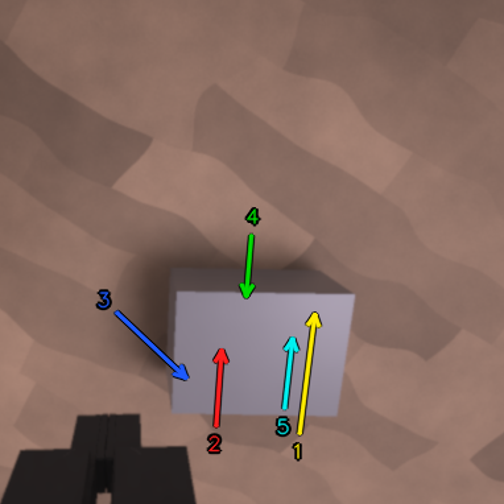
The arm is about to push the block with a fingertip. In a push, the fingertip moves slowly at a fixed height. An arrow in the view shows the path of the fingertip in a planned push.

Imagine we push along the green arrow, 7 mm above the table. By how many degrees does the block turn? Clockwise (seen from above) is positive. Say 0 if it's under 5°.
0
